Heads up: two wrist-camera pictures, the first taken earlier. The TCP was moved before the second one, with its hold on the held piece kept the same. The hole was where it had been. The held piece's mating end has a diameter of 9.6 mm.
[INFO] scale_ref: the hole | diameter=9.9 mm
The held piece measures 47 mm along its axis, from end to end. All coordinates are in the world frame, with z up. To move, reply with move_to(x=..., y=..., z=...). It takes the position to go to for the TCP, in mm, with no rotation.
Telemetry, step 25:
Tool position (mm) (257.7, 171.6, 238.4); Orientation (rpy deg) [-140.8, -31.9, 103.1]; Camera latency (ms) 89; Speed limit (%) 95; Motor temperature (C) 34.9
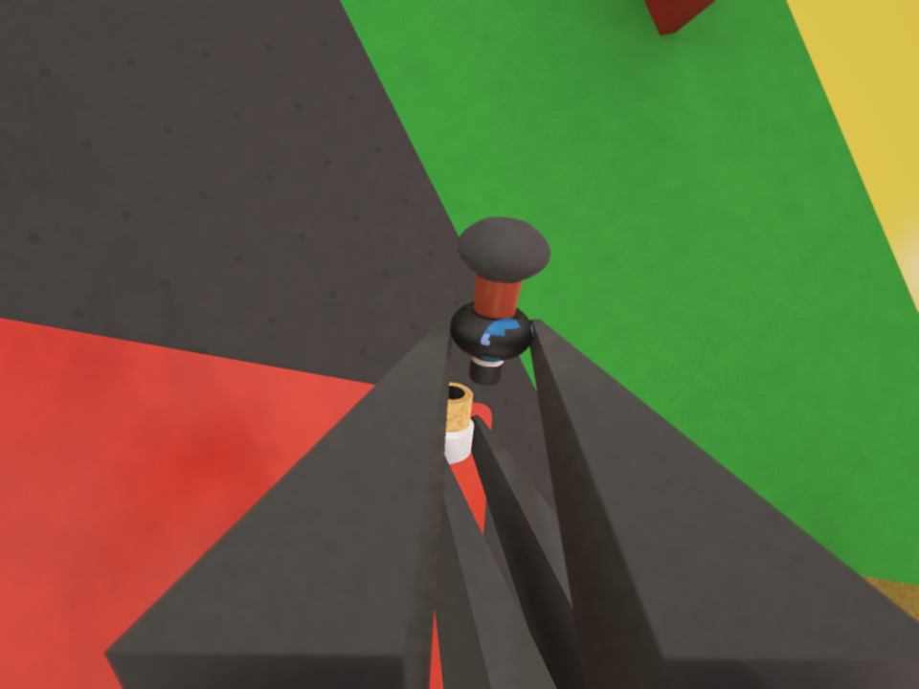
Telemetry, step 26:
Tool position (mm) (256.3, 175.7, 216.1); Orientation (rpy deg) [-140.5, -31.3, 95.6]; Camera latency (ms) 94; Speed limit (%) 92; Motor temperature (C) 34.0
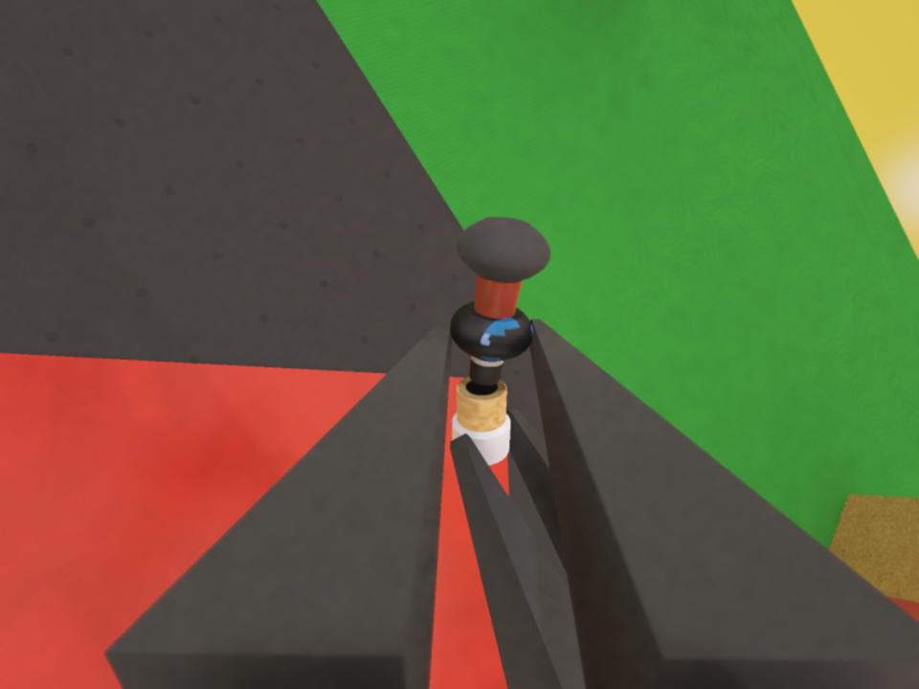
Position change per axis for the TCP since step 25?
(-1.4, 4.1, -22.3)
